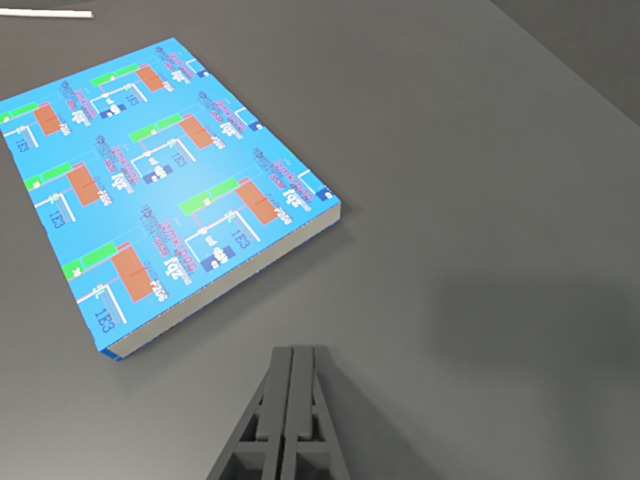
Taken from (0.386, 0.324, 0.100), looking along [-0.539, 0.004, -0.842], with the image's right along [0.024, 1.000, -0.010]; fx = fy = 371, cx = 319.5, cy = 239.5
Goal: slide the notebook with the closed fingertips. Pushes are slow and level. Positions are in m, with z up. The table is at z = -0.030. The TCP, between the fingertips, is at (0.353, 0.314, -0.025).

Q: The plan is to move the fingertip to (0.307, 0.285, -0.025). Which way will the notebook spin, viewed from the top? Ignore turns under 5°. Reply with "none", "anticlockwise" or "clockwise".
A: none
